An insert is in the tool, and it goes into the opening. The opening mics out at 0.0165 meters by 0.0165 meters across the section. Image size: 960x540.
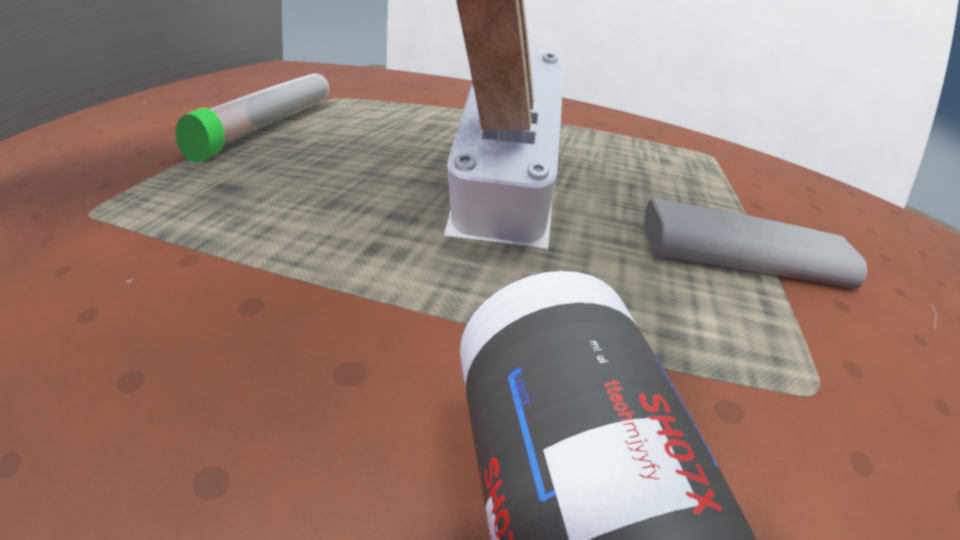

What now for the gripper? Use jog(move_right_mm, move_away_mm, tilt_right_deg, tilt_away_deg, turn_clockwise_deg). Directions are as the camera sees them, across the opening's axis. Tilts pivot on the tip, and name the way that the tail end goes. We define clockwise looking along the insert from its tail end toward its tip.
jog(0.7, 1.9, 9, 0, 0)
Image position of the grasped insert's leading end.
[508, 117]
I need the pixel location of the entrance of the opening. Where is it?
[510, 124]
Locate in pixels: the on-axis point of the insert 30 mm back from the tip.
[496, 32]
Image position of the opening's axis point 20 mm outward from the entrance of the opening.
[513, 72]
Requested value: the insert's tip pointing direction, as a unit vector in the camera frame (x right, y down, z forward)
[0.15, 0.55, 0.82]
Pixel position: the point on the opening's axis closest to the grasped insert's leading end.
[511, 113]
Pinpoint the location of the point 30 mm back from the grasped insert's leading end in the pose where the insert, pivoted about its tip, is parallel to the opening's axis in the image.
[513, 32]
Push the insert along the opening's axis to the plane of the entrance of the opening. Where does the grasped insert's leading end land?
[508, 128]
